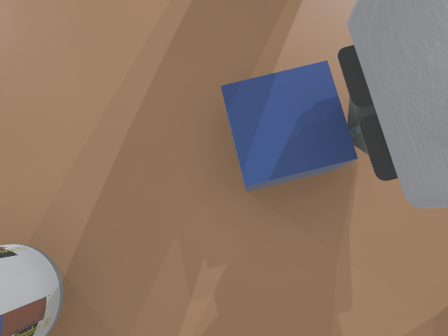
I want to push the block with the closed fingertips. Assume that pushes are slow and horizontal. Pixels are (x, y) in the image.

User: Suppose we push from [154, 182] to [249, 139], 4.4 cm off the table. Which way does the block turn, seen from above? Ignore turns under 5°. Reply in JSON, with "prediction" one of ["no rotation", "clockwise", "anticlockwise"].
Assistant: {"prediction": "no rotation"}
